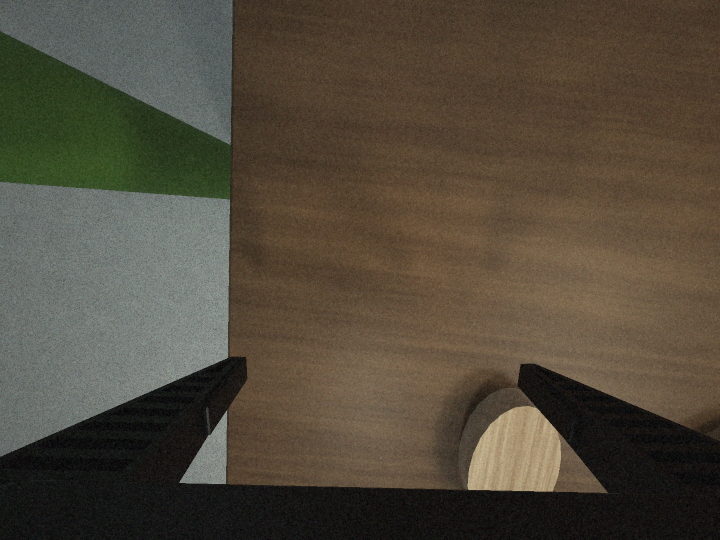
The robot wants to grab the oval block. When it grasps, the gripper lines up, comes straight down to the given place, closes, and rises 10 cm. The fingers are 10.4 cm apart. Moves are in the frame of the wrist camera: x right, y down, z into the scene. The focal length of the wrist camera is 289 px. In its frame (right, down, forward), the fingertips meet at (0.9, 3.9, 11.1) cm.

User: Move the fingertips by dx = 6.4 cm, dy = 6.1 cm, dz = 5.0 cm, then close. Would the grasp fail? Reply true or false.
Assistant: false

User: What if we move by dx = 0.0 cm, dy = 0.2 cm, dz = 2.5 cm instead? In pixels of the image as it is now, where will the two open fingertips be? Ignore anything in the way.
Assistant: (267, 355) and (489, 360)

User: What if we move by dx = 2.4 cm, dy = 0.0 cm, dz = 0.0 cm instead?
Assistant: (310, 368) and (581, 374)

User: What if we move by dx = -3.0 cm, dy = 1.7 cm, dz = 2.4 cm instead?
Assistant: (203, 386) and (426, 392)

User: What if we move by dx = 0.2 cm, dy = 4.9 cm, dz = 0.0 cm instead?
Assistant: (251, 497) and (522, 503)
